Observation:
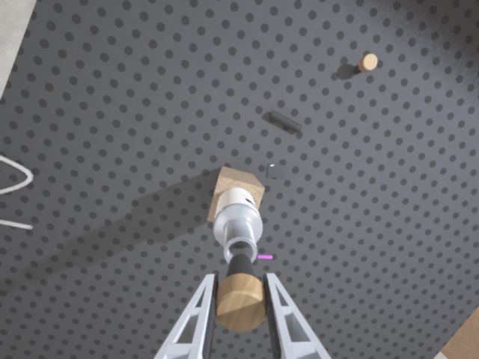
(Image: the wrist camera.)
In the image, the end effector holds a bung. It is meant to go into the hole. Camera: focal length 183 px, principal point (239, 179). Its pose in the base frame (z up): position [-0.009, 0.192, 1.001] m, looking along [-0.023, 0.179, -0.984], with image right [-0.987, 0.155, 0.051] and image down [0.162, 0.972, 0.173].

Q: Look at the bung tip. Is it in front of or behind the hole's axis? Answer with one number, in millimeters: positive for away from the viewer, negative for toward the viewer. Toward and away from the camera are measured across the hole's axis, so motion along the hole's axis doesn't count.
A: 0.7
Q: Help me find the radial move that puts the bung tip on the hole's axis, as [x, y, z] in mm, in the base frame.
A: [-0.7, -0.7, 0.0]
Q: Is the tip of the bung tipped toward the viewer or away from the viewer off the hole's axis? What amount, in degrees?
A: toward, 5 degrees
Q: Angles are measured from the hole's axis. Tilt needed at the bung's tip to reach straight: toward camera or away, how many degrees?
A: Away, 5°
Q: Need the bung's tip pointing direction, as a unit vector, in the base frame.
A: [-0.06, -0.08, -0.99]
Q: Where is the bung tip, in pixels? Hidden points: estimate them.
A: (240, 263)
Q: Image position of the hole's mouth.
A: (240, 252)
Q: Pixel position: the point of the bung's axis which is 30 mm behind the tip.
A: (241, 311)
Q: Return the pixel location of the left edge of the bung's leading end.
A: (229, 264)
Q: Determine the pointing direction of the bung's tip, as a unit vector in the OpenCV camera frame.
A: [0.00, -0.26, 0.96]
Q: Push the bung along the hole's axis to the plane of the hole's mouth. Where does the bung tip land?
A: (239, 253)
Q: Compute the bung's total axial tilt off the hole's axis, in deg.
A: 6 degrees
